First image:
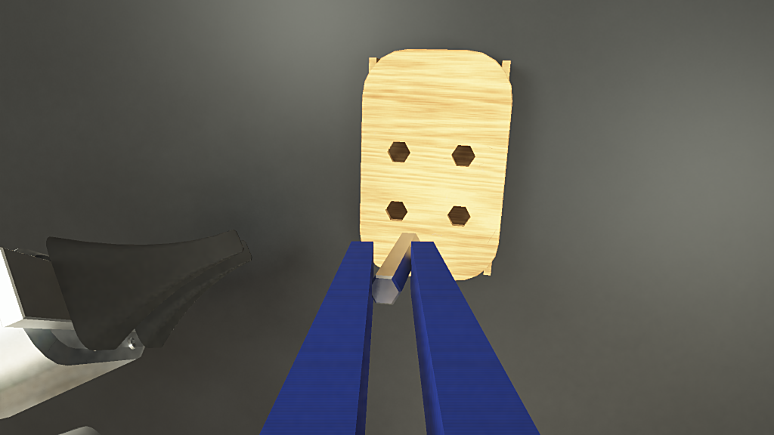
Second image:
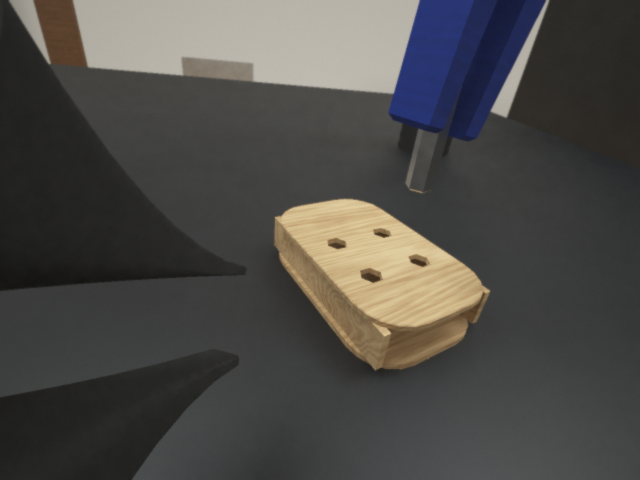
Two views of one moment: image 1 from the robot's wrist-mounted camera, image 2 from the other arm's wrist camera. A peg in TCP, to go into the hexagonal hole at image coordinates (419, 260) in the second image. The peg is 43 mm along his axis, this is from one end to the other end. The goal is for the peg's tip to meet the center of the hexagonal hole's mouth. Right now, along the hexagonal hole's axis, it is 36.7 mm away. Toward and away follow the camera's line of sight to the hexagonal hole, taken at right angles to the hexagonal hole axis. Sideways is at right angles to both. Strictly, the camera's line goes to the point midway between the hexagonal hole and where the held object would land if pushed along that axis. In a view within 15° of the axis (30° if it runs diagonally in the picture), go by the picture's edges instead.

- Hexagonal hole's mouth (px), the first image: (458, 216)
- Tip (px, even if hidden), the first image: (409, 243)
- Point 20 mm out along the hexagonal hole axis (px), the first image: (455, 229)
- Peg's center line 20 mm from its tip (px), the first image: (398, 262)
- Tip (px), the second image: (418, 188)
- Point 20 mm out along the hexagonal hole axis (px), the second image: (431, 220)
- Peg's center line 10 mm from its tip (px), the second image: (425, 161)
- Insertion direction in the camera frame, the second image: [-0.09, 0.86, 0.50]
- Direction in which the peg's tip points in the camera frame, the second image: [-0.09, 0.86, 0.50]
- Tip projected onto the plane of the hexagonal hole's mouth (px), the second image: (396, 271)
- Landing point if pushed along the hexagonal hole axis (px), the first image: (423, 217)
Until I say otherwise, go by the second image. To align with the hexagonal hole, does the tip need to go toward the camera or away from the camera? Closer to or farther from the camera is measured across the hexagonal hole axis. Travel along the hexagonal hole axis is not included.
Away
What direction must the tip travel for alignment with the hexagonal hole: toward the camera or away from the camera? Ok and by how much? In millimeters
13 mm away
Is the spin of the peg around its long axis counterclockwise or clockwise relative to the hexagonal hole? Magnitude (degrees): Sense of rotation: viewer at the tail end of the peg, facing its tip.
2° counterclockwise
